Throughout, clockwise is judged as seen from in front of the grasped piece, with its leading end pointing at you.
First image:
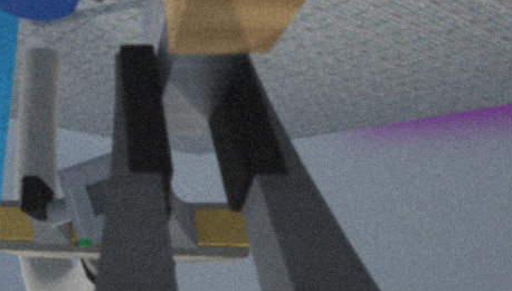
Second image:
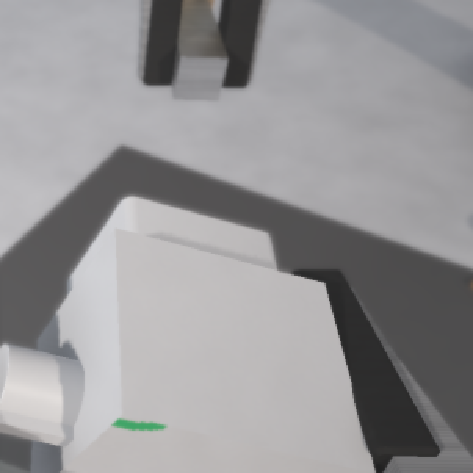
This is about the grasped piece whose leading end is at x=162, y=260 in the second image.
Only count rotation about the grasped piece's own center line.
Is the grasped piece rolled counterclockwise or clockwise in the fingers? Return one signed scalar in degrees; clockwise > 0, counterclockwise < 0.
-18
